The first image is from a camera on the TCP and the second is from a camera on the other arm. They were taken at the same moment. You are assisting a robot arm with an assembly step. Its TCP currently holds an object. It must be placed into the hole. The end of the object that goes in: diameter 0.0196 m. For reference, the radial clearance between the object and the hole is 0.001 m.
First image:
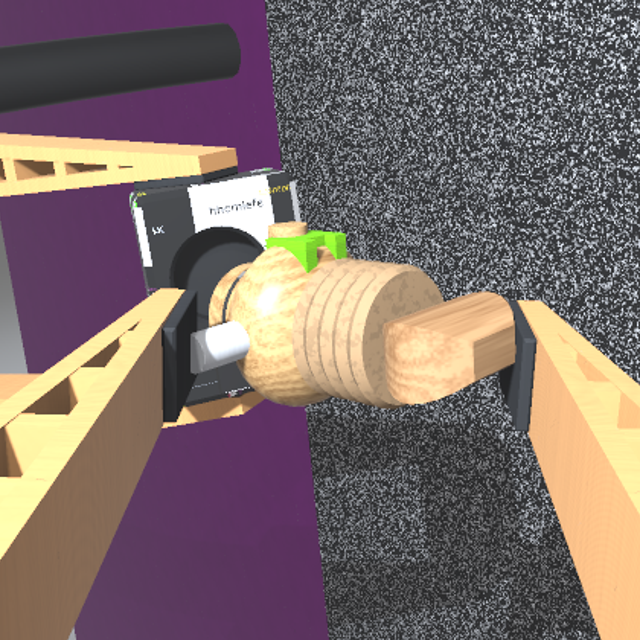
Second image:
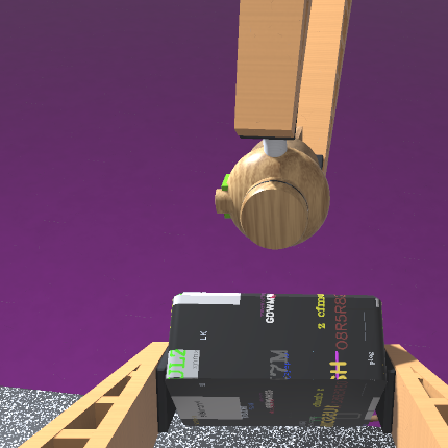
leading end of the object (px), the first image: (245,310)
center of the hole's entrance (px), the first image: (221,276)
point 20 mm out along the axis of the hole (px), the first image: (234,290)
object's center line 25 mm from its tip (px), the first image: (335,325)
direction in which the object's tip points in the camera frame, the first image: [-0.78, -0.06, 0.63]
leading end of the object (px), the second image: (273,220)
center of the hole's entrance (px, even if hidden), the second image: (263,319)
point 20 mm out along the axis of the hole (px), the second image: (264,255)
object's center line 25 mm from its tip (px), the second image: (279,188)
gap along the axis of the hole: 32 mm
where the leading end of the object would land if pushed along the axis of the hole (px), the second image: (271,320)
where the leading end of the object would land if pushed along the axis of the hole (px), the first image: (223,285)

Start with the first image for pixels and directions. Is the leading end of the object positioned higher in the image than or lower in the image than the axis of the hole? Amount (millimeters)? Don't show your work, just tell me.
2 mm lower

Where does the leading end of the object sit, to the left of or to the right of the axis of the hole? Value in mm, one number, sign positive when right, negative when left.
0
